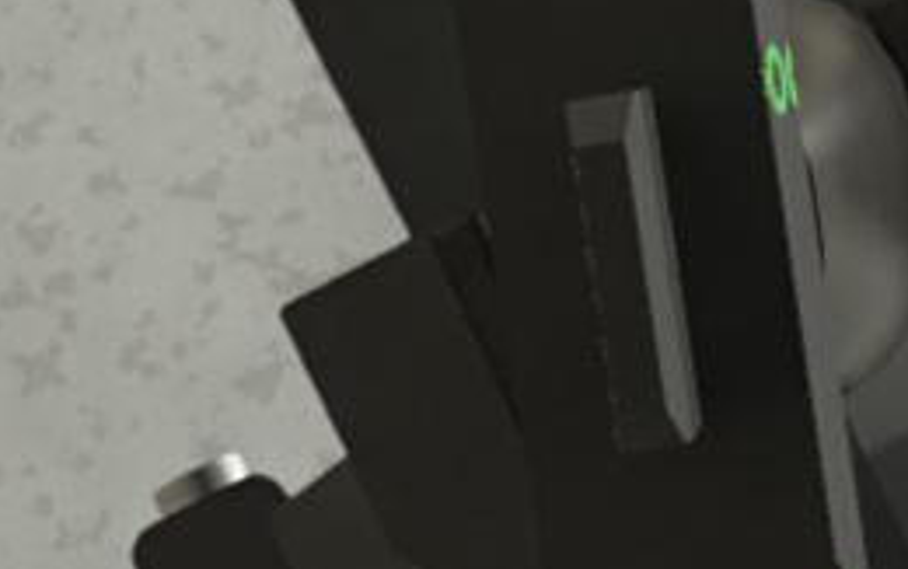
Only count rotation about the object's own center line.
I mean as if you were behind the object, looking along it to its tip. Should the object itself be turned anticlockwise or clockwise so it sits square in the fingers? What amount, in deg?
18.2° clockwise
